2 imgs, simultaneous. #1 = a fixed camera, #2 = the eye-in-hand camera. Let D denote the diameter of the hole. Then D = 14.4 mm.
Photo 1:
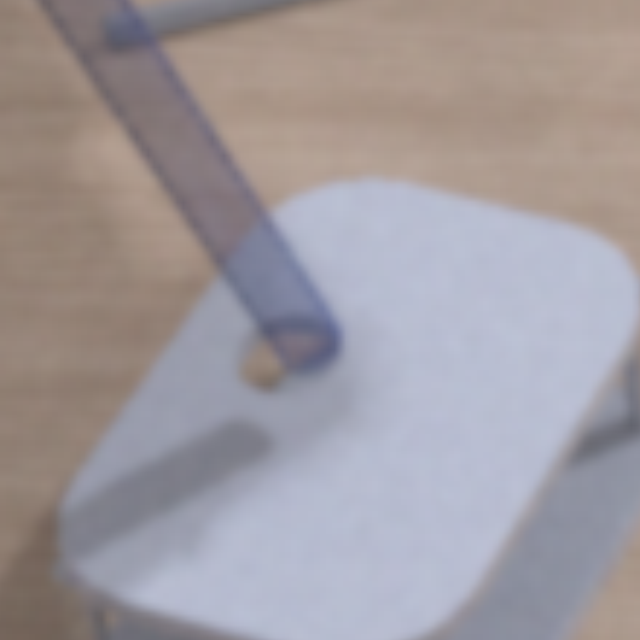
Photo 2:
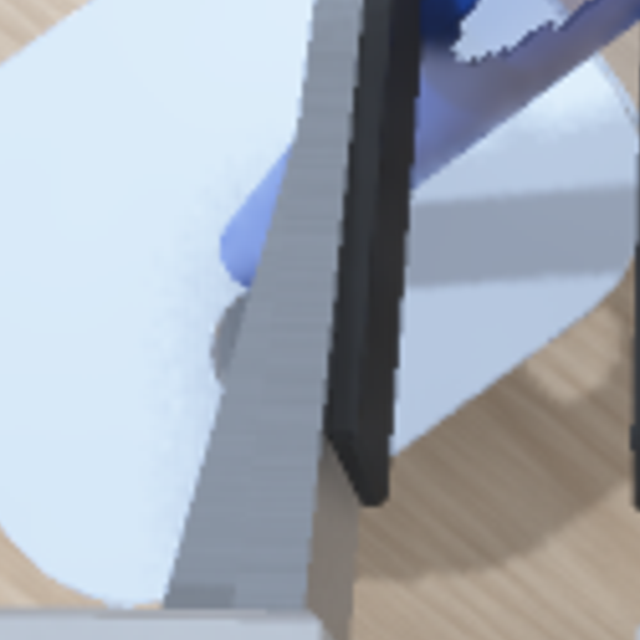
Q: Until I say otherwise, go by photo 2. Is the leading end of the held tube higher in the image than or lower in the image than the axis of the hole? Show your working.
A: Tip at (264, 247), hole at (279, 350)
Gap along the axis ≈ 11.9 mm
Pushed straight in, it lands at (284, 238)
Its miss has a component of 112.2 px toward the top of the picture
Scale that way ≈ 9.51 px/mm
Offset = 112.2 / 9.51 = 11.8 mm
So: Higher

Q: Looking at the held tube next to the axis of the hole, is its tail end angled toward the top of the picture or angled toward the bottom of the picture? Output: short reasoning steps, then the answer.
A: Tip at (264, 247)
50 mm back along its center line: (327, 185)
If it were straight, that would be at (151, 296)
The difference has a component of 107.7 px toward the top of the picture
At about 12.63 px/mm, that's 107.7 / 12.63 = 8.5 mm
Its tail end leans asin(8.5 / 50) = 10° that way, so its tip points toward the bottom of the picture
So: Up

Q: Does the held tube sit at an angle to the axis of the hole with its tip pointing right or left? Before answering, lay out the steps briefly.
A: Tip at (264, 247)
50 mm back along its center line: (327, 185)
If it were straight, that would be at (151, 296)
The difference has a component of 168.5 px right
At about 12.6 px/mm, that's 168.5 / 12.6 = 13.4 mm
Its tail end leans asin(13.4 / 50) = 16° that way, so its tip points left
So: Left
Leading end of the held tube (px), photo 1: (311, 345)
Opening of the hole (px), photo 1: (287, 353)
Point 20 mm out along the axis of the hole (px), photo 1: (266, 246)
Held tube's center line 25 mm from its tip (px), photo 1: (253, 256)
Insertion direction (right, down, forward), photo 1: [0.01, 0.77, 0.64]
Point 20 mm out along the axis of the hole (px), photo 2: (243, 375)
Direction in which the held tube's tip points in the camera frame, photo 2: [-0.28, 0.22, 0.93]
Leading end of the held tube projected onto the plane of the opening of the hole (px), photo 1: (323, 408)

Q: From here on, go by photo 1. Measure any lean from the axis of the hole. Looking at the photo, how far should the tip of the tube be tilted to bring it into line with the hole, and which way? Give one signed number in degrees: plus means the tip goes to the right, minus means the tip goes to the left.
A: -12°

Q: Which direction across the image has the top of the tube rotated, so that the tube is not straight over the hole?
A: Left
